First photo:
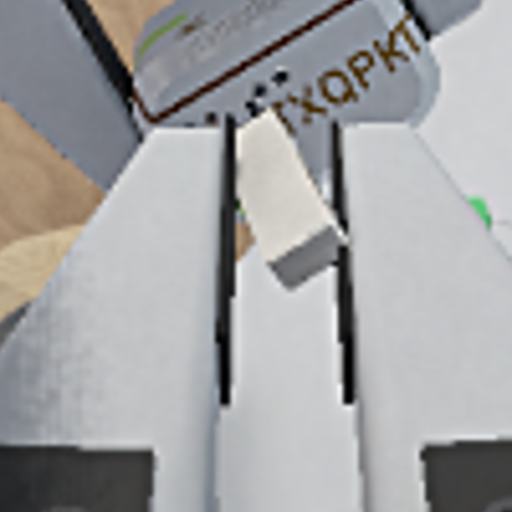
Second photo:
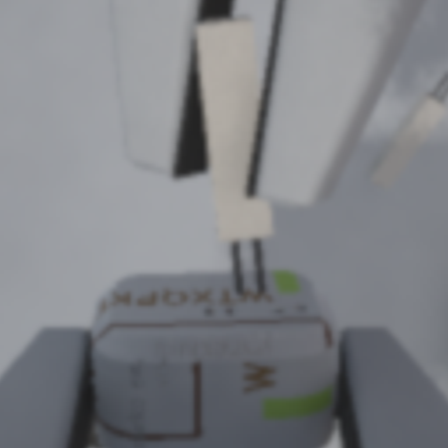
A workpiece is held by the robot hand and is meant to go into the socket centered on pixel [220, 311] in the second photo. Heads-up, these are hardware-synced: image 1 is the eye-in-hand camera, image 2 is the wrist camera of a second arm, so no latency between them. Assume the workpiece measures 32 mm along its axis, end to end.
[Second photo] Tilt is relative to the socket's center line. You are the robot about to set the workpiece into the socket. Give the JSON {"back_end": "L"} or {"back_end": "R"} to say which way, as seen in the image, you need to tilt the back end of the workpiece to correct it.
{"back_end": "R"}
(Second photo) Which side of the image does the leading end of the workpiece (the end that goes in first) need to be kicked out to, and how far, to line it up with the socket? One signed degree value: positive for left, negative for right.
5.7°
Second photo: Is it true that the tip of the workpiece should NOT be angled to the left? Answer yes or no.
no
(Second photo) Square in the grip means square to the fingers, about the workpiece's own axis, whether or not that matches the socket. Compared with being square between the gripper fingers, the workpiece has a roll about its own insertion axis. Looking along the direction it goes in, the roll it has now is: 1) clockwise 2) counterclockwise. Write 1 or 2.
2
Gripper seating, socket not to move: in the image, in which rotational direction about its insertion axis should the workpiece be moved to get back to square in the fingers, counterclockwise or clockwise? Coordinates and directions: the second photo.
Clockwise
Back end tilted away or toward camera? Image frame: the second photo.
away
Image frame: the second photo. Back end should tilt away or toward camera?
toward
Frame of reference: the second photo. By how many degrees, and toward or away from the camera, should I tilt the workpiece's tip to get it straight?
1.7 degrees, away from the camera.
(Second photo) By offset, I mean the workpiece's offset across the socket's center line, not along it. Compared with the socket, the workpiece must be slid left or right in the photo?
Left
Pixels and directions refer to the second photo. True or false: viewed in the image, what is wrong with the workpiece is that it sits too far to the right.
True
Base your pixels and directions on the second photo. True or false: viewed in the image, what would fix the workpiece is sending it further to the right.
False
